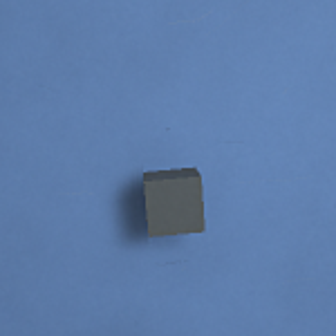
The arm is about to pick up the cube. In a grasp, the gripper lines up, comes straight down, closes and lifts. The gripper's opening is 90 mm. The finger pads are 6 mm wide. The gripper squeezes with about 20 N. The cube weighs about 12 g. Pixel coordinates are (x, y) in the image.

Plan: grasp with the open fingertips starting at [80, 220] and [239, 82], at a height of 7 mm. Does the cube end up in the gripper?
No.
